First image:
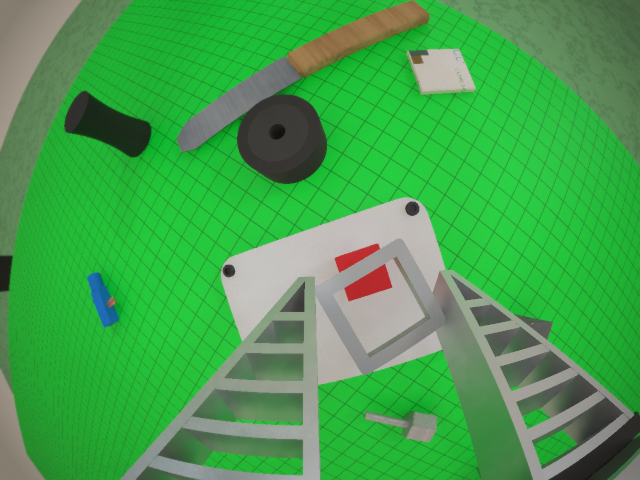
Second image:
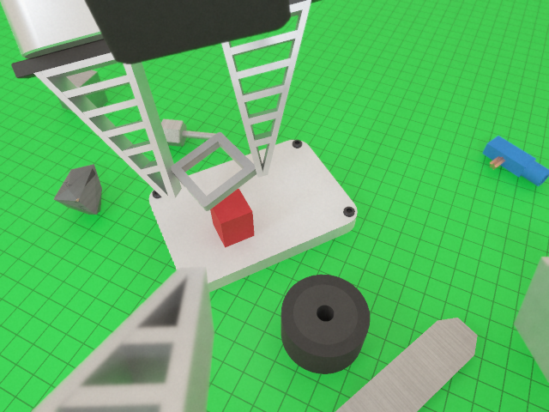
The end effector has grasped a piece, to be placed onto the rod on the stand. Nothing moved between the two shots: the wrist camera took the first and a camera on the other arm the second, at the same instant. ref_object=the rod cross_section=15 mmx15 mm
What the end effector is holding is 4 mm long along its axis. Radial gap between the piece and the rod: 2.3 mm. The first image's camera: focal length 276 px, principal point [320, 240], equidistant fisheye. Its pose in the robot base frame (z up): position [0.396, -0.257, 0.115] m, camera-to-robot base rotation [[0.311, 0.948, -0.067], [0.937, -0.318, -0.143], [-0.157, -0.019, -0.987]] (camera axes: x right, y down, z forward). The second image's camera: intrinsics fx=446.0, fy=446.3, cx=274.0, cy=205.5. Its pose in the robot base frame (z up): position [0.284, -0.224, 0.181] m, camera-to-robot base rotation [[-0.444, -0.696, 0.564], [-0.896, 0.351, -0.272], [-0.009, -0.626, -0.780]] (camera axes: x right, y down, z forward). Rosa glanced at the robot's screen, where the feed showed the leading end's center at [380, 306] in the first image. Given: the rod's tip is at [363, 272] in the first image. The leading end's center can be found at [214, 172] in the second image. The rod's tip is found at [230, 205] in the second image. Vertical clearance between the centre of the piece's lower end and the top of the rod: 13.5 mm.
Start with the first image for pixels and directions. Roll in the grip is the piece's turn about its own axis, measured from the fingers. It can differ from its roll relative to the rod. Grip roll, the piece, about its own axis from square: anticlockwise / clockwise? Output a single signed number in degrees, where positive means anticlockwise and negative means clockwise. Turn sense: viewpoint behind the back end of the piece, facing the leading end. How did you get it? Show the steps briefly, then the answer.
Across its leading end, its midline runs from [337, 331] to [420, 280]
Square in the fingers, that would run from [330, 308] to [426, 302]
So it's rolled about 28° anticlockwise
=> 28

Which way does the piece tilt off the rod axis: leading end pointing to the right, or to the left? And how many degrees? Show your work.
Leading end at [380, 306]
10 mm back along its center line: [389, 309]
If it were straight, that would be at [382, 315]
The difference has a component of 6.9 px to the right
At about 4.12 px/mm, that's 6.9 / 4.12 = 1.7 mm
Its back end leans asin(1.7 / 10) = 10° that way, so its leading end points to the left
=> left, 10 degrees

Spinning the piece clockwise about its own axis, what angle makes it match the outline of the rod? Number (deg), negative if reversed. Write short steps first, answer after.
Across its leading end, its midline runs from [337, 331] to [420, 280]
Matched to the rod, that would run from [332, 322] to [424, 289]
So it's rolled about 12° anticlockwise
=> 12

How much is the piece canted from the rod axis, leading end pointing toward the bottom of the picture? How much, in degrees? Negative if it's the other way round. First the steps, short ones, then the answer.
Leading end at [380, 306]
10 mm back along its center line: [389, 309]
If it were straight, that would be at [382, 315]
The difference has a component of 5.2 px toward the top of the picture
At about 4.01 px/mm, that's 5.2 / 4.01 = 1.3 mm
Its back end leans asin(1.3 / 10) = 7° that way, so its leading end points toward the bottom of the picture
=> 7

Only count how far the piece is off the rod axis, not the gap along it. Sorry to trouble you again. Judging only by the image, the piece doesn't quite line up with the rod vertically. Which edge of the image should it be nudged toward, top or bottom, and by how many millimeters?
Top, 7.9 mm

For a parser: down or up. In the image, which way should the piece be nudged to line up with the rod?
up
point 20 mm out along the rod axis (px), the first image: [363, 280]
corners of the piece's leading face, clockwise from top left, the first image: [311, 288], [396, 238], [441, 320], [361, 372]
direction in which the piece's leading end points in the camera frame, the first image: [-0.01, 0.15, 0.99]
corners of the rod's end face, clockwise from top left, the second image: [208, 199], [238, 188], [252, 211], [220, 223]
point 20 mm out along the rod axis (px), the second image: [225, 174]
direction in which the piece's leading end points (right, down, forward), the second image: [0.16, 0.49, 0.86]
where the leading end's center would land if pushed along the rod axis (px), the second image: [218, 193]
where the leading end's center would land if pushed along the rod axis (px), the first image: [377, 297]

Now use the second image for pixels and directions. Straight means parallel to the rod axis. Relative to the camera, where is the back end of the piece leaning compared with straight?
Toward the camera

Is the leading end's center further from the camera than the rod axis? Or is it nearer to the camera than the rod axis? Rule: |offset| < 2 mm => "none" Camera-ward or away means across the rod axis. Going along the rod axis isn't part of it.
further

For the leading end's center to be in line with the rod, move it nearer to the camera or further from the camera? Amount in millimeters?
nearer, 8.1 mm
